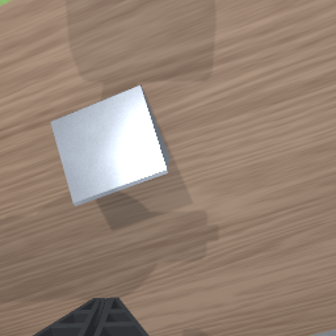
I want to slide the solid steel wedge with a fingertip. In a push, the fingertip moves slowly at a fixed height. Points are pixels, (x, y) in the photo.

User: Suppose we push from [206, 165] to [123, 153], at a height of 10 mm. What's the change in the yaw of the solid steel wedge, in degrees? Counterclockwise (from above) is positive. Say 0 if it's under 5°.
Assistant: 0
